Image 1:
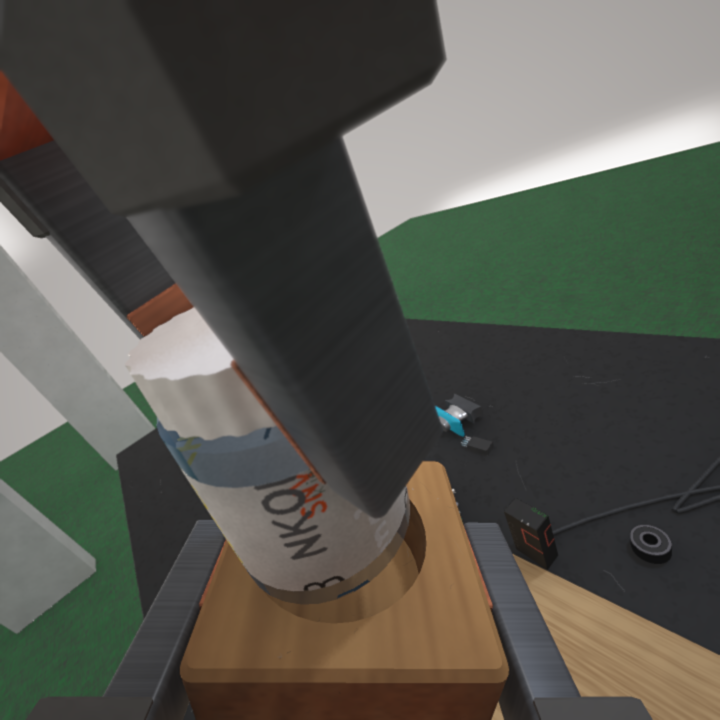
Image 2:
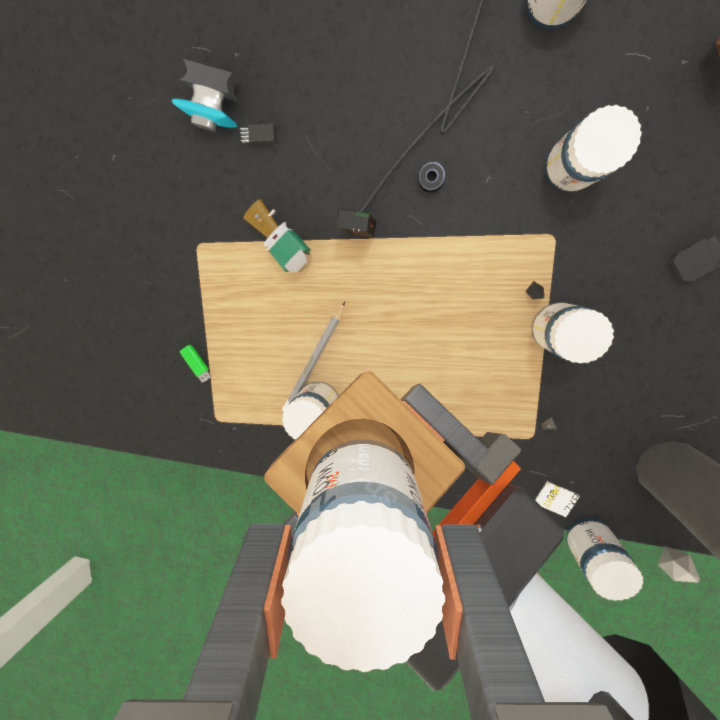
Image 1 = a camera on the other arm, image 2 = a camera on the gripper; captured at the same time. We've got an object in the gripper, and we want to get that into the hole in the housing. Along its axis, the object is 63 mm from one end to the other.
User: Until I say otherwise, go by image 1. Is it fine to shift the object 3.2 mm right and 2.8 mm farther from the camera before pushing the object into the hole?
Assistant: No. Tilt the object's back end 14° right and 3° farther from the camera, pivoting on its leading end. Then make that move, and push it straight in.
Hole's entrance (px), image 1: [338, 529]
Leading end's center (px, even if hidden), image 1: [327, 517]
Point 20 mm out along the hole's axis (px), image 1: [338, 478]
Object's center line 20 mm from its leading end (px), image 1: [307, 467]
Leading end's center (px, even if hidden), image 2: [362, 488]
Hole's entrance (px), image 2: [360, 474]
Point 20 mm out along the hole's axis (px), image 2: [366, 485]
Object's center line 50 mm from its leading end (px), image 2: [363, 567]
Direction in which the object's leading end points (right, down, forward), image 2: [0.01, -0.14, 0.99]
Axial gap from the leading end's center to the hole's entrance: 8.5 mm
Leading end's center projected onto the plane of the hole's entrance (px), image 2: [360, 483]
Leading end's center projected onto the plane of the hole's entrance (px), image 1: [327, 537]
